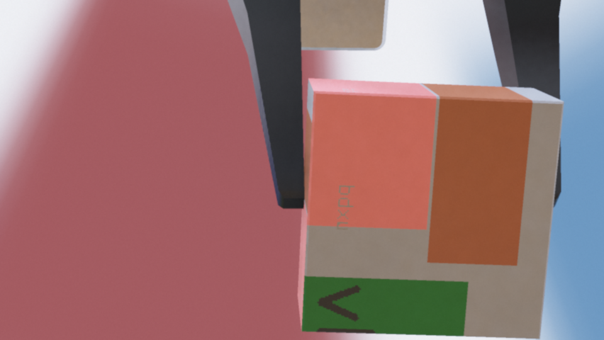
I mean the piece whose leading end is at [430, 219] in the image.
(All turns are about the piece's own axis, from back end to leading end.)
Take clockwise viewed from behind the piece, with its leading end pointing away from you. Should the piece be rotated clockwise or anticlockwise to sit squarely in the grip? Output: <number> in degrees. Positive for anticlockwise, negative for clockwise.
-2
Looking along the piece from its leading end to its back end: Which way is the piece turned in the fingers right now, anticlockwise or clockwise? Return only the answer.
Clockwise
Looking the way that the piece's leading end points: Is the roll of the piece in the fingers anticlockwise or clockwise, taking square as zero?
Anticlockwise
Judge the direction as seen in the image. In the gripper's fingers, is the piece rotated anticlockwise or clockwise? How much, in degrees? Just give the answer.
Clockwise, 2 deg
